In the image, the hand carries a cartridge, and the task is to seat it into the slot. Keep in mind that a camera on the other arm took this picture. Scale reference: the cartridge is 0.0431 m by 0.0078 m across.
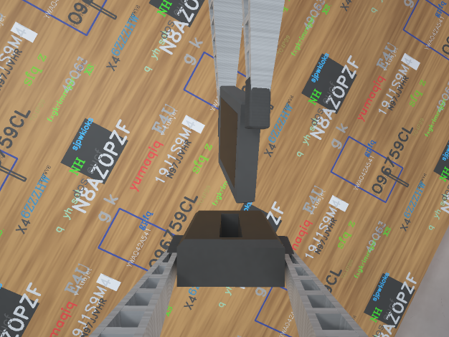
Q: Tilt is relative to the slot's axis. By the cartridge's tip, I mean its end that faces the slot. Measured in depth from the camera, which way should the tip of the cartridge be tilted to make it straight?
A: Toward the camera
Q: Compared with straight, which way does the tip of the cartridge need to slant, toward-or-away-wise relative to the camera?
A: Toward the camera
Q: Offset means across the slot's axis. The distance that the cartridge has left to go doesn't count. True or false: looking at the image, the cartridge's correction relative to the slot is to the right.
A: False
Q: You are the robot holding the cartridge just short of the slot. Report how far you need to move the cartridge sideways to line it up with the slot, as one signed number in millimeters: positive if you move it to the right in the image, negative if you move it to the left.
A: -1.6 mm
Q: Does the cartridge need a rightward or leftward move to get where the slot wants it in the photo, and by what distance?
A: Leftward, 1.6 mm
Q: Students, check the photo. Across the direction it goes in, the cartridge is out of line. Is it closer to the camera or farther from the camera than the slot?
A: Farther
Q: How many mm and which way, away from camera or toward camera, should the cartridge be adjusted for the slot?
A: 3.3 mm toward the camera.
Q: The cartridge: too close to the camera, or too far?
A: Too far
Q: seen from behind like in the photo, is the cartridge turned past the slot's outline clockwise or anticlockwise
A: anticlockwise
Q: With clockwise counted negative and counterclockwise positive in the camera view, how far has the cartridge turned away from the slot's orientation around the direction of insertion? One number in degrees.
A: +12°
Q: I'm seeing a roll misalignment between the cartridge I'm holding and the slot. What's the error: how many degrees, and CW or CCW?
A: 12° CCW
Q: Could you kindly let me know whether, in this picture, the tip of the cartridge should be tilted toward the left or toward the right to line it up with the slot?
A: The tip should be tilted toward the right.
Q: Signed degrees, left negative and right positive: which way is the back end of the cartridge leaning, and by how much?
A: +2°
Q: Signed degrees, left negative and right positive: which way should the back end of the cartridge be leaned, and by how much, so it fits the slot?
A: -2°
